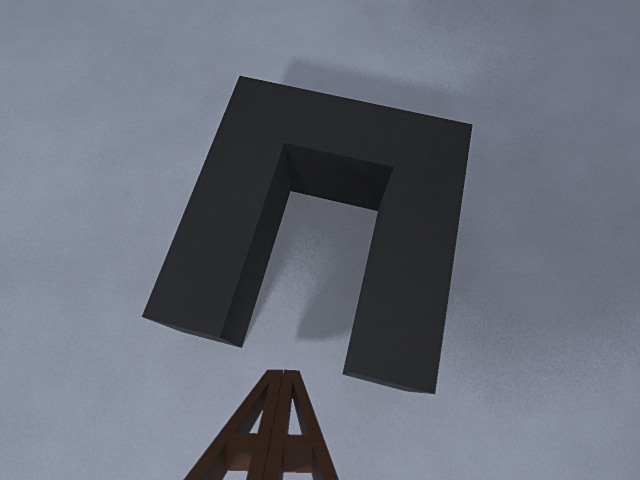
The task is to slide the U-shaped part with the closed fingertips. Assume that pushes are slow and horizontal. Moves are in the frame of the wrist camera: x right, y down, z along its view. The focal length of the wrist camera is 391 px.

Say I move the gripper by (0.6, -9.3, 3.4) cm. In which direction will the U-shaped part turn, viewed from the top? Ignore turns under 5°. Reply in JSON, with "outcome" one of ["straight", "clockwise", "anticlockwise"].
{"outcome": "clockwise"}

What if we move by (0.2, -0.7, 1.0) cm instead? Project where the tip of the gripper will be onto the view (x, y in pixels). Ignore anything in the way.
(293, 343)

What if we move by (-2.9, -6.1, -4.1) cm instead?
(96, 108)

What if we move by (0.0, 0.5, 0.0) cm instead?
(283, 396)
